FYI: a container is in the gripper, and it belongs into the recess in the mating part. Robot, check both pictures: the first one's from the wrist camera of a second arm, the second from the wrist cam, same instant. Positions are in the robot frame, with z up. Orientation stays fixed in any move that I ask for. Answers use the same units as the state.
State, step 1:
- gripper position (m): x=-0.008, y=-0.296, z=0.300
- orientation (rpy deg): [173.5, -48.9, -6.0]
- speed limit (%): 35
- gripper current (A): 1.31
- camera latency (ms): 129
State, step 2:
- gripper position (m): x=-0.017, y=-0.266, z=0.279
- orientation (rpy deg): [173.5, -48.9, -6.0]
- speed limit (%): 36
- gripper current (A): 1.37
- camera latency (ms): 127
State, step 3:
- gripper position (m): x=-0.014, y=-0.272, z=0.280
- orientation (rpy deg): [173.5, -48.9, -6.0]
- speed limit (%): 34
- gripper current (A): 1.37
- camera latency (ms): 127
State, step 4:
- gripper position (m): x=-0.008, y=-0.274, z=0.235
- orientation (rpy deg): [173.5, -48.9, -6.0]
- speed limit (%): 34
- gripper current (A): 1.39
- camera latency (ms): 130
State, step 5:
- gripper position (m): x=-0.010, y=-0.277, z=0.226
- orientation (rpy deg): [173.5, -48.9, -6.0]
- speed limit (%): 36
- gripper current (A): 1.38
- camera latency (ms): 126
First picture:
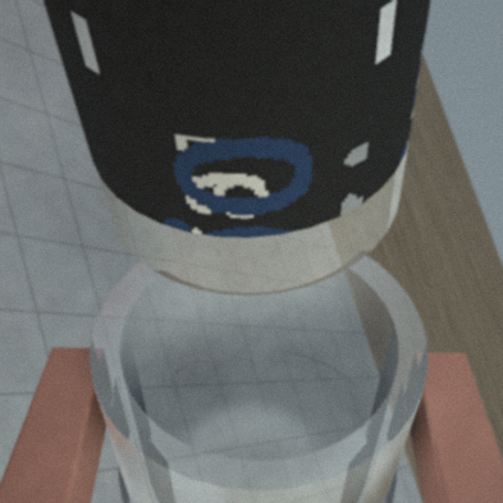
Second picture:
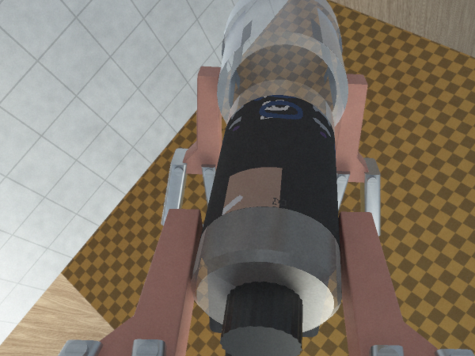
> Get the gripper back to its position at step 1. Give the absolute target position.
x=-0.008, y=-0.296, z=0.300
